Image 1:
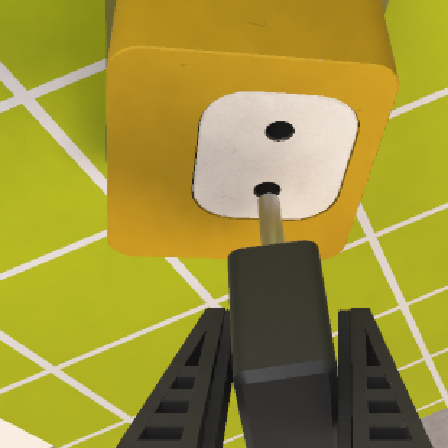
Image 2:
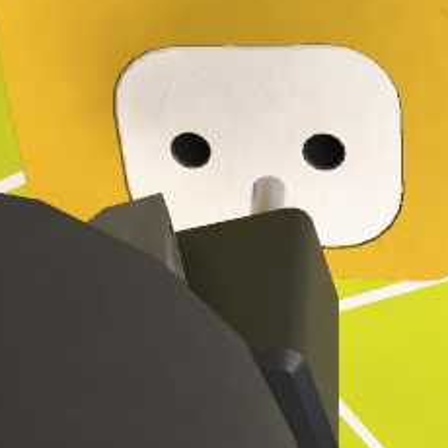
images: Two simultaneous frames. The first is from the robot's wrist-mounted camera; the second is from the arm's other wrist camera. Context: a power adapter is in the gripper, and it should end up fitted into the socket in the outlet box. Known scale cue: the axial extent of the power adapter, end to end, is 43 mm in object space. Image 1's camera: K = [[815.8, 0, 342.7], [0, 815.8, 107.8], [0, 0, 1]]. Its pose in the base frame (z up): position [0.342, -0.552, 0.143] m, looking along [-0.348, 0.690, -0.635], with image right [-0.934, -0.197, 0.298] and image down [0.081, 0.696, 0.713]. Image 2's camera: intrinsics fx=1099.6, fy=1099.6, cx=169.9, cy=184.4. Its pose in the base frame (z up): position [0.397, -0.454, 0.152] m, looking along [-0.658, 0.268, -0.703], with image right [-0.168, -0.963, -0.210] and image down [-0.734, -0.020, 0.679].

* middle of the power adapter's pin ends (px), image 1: (272, 231)
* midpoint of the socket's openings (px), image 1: (273, 162)
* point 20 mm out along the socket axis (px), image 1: (278, 240)
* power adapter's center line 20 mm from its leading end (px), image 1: (280, 313)
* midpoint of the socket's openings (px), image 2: (256, 151)
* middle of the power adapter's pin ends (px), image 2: (199, 203)
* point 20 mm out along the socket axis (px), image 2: (228, 230)
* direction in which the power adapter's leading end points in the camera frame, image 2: [0.13, -0.53, 0.84]
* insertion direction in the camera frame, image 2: [0.24, -0.52, 0.82]
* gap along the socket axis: 14 mm
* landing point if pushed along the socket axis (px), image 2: (221, 149)
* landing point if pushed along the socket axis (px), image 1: (269, 177)
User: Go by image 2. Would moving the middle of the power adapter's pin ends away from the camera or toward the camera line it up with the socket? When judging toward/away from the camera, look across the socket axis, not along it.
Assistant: toward
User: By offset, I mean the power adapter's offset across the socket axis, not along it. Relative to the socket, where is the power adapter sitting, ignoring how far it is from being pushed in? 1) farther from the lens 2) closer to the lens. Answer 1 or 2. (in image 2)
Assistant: 1
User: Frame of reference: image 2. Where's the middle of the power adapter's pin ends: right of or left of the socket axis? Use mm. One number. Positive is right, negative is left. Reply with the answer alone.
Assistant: -5
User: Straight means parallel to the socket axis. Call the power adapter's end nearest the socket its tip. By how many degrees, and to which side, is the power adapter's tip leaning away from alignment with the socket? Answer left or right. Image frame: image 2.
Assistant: 6 degrees, left
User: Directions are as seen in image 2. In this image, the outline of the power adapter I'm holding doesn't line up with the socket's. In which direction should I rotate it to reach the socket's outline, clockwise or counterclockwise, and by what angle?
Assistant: Clockwise, 12°.
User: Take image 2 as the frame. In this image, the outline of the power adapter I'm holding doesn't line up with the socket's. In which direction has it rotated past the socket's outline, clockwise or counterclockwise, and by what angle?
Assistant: Counterclockwise, 12°.
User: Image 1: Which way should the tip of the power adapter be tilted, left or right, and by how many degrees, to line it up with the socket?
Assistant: Right, 2 degrees
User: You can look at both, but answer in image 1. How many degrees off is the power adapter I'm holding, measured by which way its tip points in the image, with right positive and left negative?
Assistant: -2°
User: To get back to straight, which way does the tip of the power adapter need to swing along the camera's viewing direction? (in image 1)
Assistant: Toward the camera
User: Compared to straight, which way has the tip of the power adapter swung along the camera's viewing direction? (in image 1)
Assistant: Away from the camera
